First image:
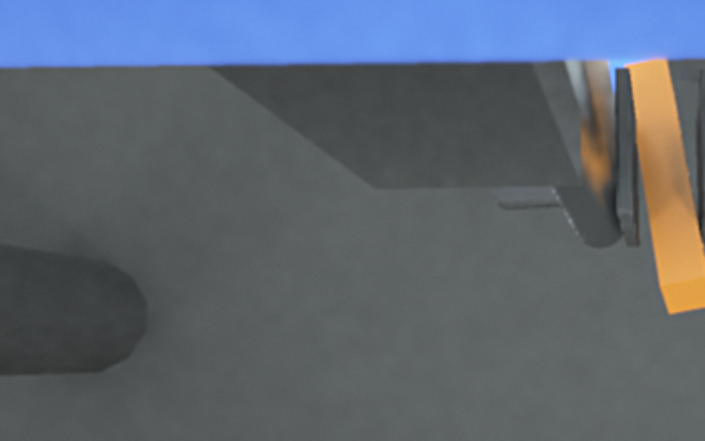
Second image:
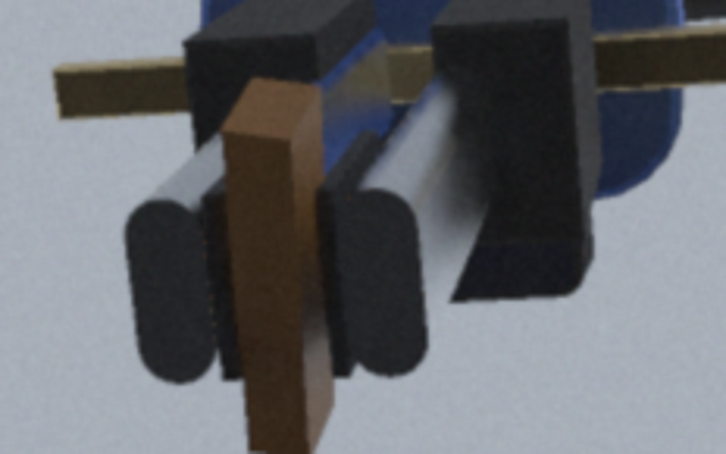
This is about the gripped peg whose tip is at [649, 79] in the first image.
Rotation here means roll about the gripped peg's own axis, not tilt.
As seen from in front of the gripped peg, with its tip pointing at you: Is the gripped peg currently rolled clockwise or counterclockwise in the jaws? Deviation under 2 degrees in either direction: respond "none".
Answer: clockwise
